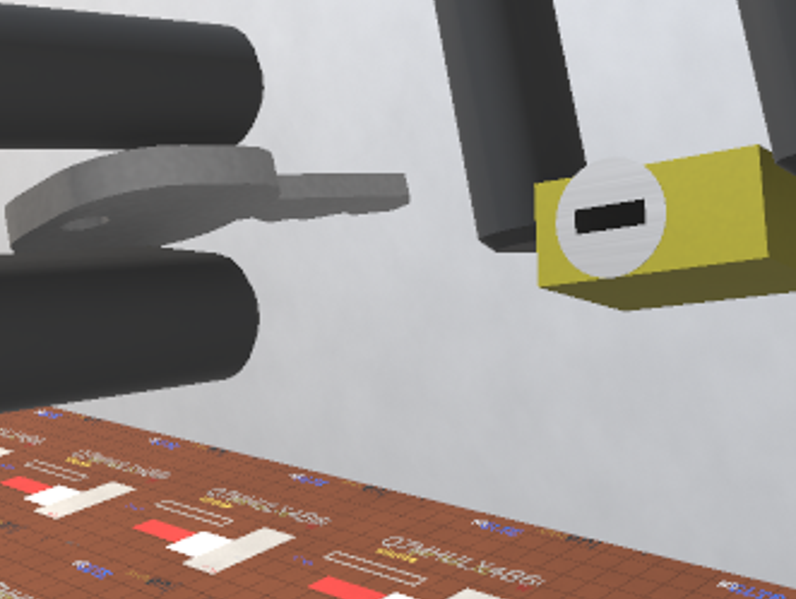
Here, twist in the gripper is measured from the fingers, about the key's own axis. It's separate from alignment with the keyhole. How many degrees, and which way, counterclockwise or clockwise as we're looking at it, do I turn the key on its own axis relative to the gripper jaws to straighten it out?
20 degrees clockwise
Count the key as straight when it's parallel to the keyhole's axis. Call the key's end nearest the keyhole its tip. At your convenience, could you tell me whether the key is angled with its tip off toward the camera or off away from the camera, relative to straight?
Toward
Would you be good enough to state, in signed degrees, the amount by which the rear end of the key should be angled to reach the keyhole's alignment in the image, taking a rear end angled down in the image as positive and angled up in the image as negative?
-14°
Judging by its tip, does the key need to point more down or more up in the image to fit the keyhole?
down
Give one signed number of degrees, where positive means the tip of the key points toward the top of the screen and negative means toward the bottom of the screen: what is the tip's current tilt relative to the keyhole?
14
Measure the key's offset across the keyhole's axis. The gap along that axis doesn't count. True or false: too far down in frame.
True
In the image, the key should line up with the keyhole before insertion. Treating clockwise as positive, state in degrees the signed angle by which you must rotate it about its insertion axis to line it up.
+8°
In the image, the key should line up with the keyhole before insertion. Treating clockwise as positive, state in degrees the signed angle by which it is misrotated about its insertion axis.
-8°
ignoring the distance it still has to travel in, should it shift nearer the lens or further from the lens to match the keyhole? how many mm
nearer the lens, 9 mm
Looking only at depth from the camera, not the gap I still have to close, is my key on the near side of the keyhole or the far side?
It's on the far side.
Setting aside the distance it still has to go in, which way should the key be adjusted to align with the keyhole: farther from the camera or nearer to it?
Nearer
